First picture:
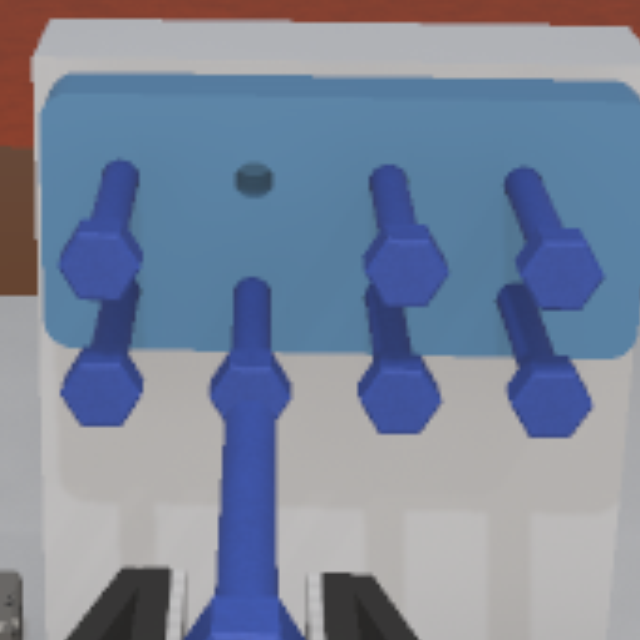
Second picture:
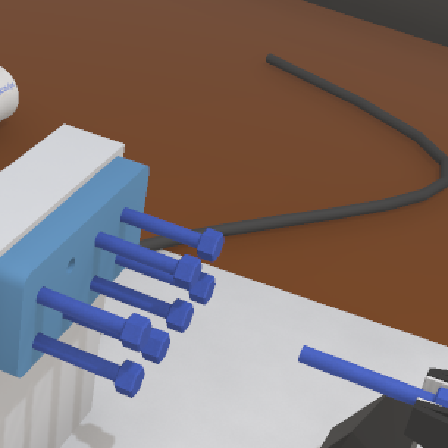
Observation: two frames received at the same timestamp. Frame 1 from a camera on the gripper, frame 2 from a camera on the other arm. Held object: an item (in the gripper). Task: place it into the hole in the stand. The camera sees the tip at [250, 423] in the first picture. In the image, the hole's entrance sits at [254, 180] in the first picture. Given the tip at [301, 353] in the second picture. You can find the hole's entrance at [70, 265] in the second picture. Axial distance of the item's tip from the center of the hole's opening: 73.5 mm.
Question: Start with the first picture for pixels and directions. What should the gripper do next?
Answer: It's lined up and straight, so slide it straight in.
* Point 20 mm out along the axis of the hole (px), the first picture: [253, 231]
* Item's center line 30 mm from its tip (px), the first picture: [246, 589]
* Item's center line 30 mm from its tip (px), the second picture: [405, 393]
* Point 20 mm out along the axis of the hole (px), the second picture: [130, 288]
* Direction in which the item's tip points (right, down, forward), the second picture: [-0.89, -0.33, 0.33]
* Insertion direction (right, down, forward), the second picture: [-0.89, -0.33, 0.32]
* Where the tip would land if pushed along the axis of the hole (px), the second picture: [70, 266]
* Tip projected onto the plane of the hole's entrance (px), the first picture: [254, 181]

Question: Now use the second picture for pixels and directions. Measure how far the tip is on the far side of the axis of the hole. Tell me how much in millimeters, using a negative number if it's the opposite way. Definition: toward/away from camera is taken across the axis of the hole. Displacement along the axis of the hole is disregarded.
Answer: 0
